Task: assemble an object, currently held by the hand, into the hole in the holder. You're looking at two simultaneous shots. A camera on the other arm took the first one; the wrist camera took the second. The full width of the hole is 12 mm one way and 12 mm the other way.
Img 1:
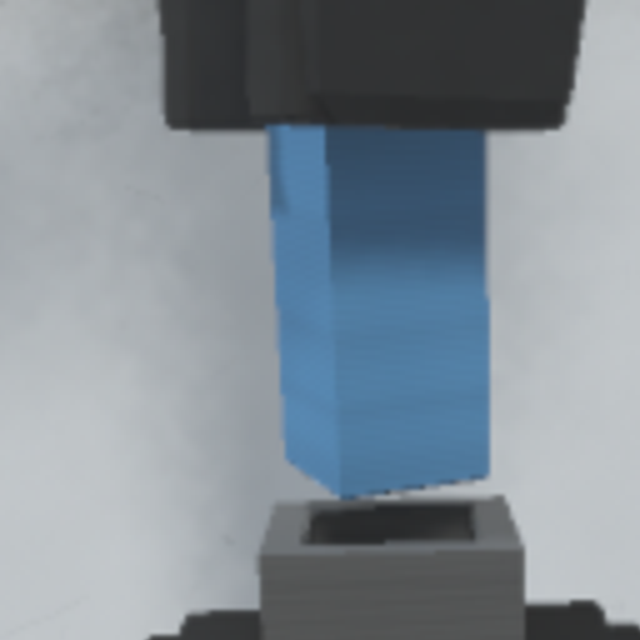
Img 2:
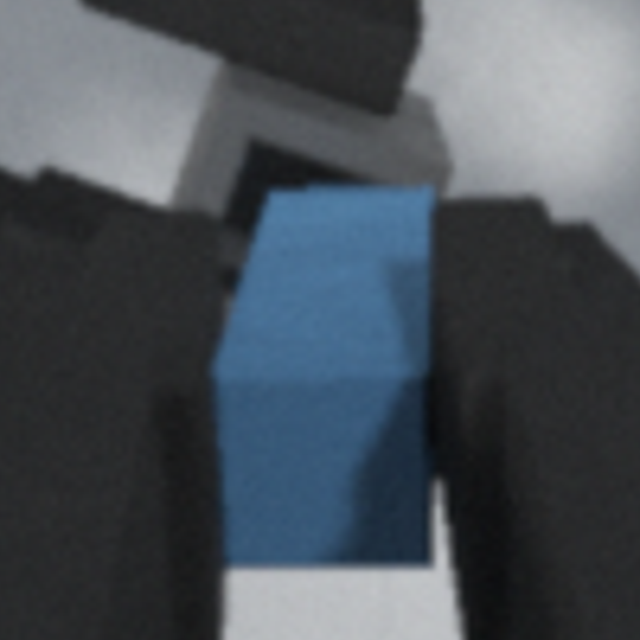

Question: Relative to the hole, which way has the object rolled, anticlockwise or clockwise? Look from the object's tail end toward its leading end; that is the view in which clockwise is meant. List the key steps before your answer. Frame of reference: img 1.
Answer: Across its leading end, its midline runs from x=311, y=482 to x=455, y=461
Matched to the hole, that would run from x=306, y=474 to x=462, y=469
So it's rolled about 23° anticlockwise
Answer: anticlockwise
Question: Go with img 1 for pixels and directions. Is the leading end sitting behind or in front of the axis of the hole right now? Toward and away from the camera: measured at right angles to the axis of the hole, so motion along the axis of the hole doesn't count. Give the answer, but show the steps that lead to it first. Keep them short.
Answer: Img 1: leading end at x=384, y=471, hole at x=390, y=523
Img 2: leading end at x=353, y=264, hole at x=299, y=238
Let g be the gap along the axis, d the offset away from img 1's camera, and s the offset to the right in img 1
s ≈ -0.3 mm
In img 1 it looks 3.9 mm out along the axis: 0.98 g + 0.21 d = 3.9
In img 2 it looks 3.9 mm across the axis (right is positive): 0.92 d - 0.39 s = 3.9
Solving: g = 3.1 mm, d = 4.1 mm
Answer: behind
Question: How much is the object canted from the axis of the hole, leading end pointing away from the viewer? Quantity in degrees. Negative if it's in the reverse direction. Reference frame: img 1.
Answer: 5
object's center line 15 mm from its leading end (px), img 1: x=378, y=266
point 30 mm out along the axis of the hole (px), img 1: x=378, y=84
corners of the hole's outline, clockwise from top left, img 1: x=311, y=509, x=468, y=504, x=477, y=539, x=304, y=544
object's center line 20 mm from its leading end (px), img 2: x=341, y=353
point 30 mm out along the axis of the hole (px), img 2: x=308, y=388
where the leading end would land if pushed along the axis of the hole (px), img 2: x=352, y=251
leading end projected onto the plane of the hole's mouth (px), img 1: x=385, y=512
